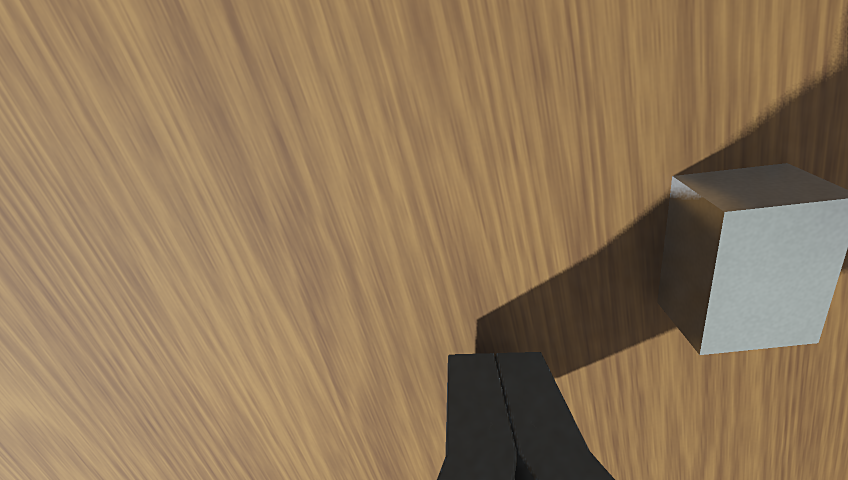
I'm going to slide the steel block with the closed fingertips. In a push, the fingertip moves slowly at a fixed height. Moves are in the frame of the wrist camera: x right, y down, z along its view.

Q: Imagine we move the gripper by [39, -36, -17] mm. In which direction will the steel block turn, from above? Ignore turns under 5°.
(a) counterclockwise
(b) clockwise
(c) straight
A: b
